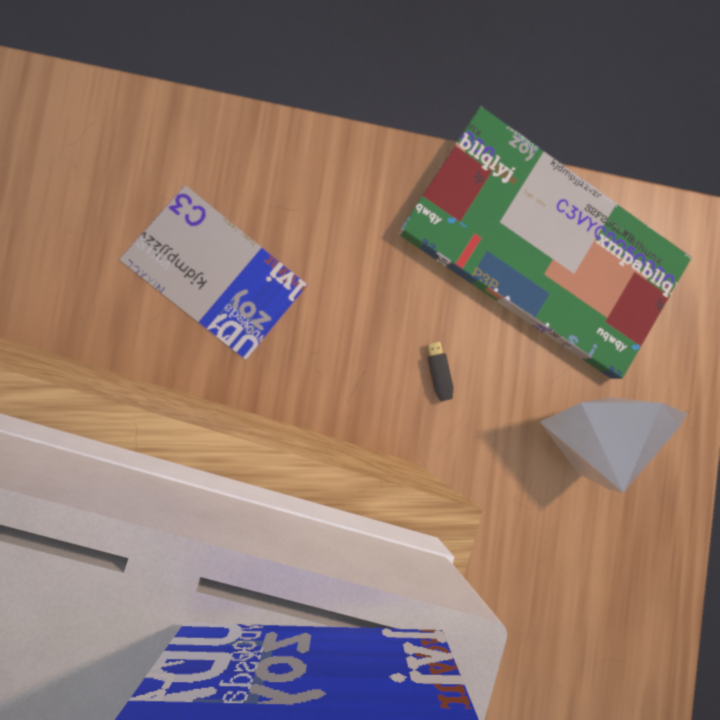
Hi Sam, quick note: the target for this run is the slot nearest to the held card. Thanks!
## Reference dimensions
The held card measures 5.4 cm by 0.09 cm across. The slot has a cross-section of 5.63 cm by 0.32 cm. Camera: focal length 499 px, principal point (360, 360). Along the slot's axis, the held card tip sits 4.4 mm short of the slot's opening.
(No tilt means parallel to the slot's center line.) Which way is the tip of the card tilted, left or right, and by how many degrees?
Right, 5 degrees

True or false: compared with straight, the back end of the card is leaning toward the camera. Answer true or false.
true

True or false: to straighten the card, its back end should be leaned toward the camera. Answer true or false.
false

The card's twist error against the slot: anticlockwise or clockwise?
The twist error is anticlockwise.

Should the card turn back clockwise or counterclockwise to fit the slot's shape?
clockwise
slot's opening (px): (323, 616)
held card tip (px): (314, 628)
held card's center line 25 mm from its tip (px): (303, 700)
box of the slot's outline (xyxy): [195, 576, 445, 655]
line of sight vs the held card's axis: 24°
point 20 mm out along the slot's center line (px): (329, 669)
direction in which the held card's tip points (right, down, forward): [-0.03, 0.07, 1.00]
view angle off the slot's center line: 25°
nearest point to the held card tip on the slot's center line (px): (324, 626)
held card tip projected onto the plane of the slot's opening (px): (313, 618)
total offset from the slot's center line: 2.2 mm
